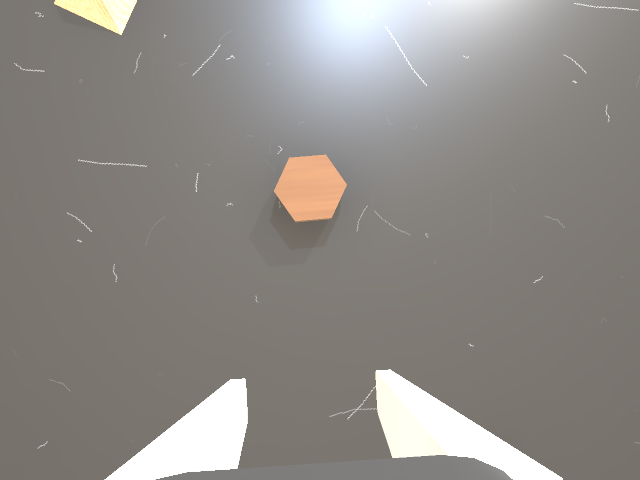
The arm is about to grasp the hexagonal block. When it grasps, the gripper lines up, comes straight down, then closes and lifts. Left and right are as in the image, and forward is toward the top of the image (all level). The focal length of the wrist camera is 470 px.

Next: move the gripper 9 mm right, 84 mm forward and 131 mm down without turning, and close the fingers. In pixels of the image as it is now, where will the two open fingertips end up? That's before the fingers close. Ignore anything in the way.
[286, 191] and [358, 188]

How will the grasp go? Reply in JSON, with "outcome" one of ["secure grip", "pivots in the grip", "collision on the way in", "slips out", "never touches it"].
{"outcome": "collision on the way in"}
